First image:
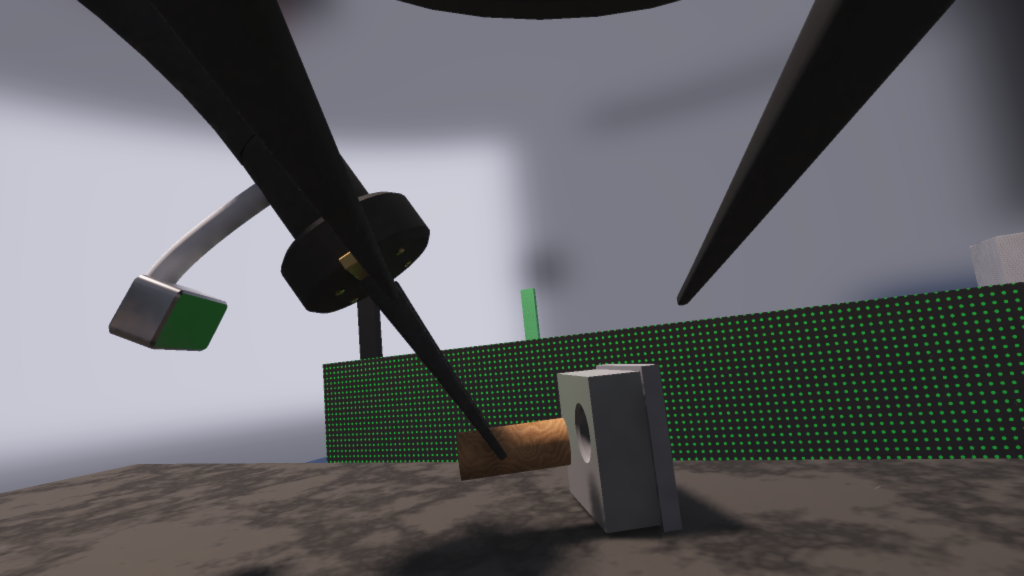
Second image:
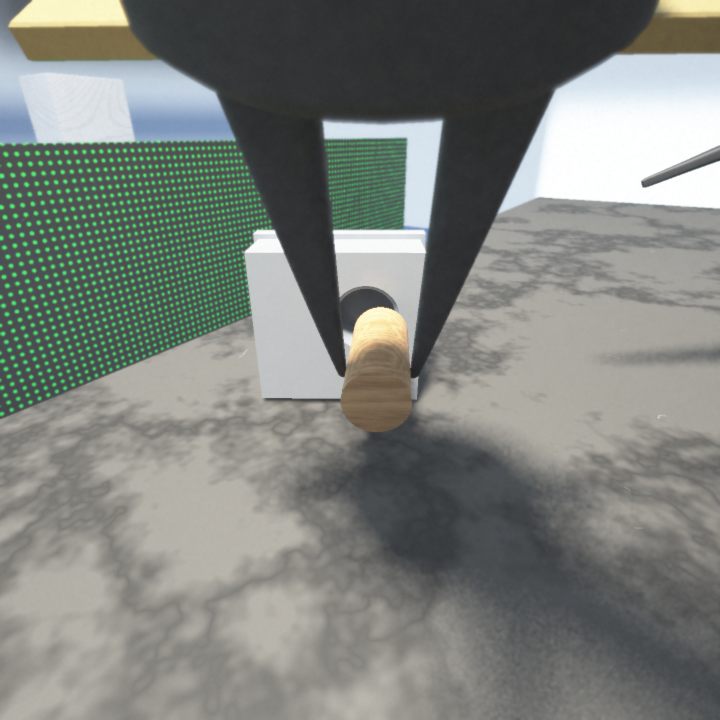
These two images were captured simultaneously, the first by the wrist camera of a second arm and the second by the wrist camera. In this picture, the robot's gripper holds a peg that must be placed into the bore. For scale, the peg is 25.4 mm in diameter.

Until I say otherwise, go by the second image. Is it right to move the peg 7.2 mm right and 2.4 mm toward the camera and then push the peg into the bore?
Not yet. That move goes the wrong way. Swing the peg's tail end 2° right, pivoting on its tip. Move the peg 7.2 mm left and 2.4 mm toward the camera. Then push it straight in.
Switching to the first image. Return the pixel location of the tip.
(565, 441)
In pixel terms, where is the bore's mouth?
(582, 432)
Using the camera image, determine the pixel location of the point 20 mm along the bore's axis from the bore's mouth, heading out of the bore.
(548, 436)
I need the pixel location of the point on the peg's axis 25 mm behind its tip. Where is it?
(521, 447)
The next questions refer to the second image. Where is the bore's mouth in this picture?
(365, 318)
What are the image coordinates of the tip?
(380, 332)
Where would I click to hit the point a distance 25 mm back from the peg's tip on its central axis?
(379, 357)
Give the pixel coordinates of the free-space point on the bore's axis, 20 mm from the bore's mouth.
(365, 335)
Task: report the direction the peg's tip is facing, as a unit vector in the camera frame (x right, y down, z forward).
[0.07, -0.47, 0.88]
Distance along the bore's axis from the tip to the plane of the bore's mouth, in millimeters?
11.6 mm
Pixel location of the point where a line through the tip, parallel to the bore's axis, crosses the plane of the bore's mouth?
(380, 323)
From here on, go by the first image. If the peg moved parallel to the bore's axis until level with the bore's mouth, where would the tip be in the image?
(586, 438)
